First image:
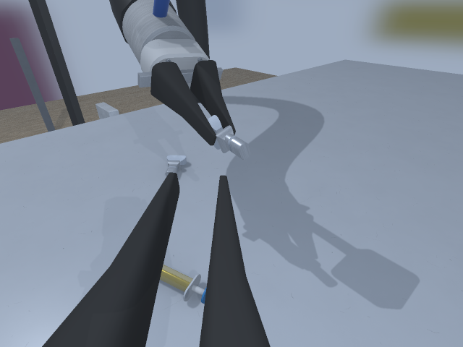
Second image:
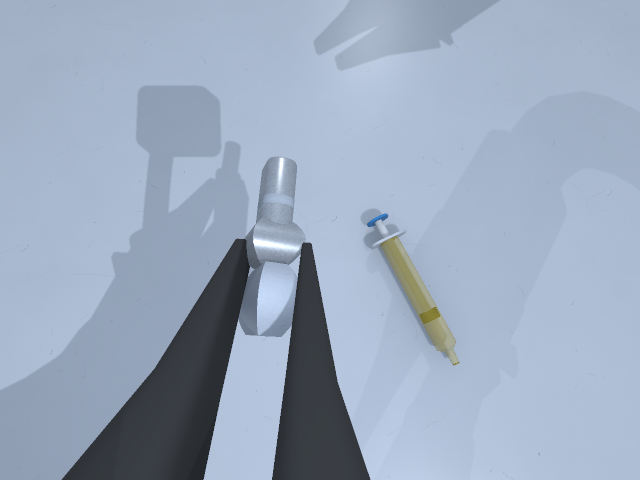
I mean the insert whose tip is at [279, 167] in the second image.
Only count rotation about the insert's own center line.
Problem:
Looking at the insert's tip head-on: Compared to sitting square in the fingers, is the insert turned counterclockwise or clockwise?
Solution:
Counterclockwise
